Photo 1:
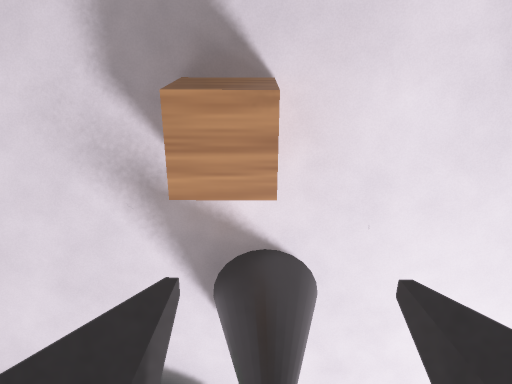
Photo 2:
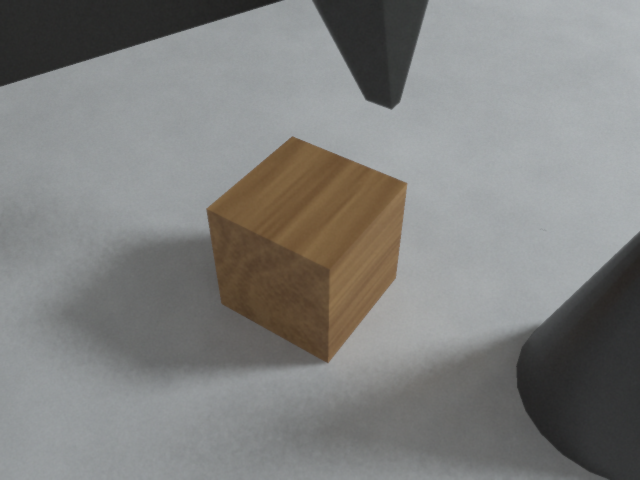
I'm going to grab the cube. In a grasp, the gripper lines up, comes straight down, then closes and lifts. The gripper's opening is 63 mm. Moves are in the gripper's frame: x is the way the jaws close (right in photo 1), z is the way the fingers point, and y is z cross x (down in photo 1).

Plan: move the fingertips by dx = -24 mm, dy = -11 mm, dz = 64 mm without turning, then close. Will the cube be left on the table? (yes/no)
no
